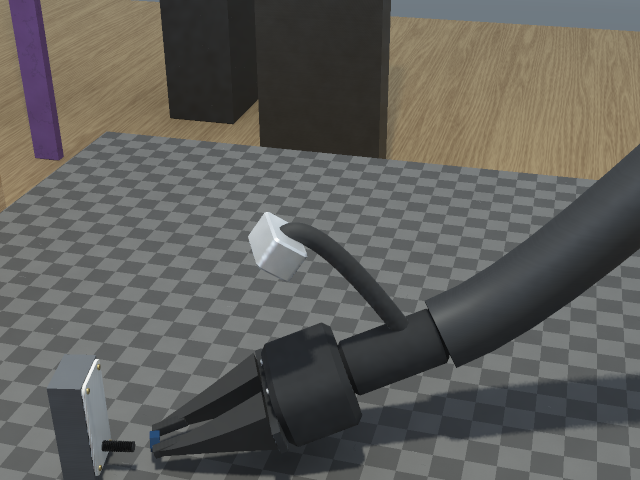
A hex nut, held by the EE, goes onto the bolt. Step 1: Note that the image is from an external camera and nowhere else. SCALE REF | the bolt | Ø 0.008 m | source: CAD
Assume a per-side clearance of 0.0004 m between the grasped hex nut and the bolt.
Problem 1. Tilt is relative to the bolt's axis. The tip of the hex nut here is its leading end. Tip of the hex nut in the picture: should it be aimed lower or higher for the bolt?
higher
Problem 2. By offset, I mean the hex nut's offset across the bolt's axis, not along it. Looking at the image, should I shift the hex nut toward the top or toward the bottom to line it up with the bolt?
Shift it toward the bottom of the image.
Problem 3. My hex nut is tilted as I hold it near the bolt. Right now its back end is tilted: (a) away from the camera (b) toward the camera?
a
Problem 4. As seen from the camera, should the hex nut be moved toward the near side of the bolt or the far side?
near
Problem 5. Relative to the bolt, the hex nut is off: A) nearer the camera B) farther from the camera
B
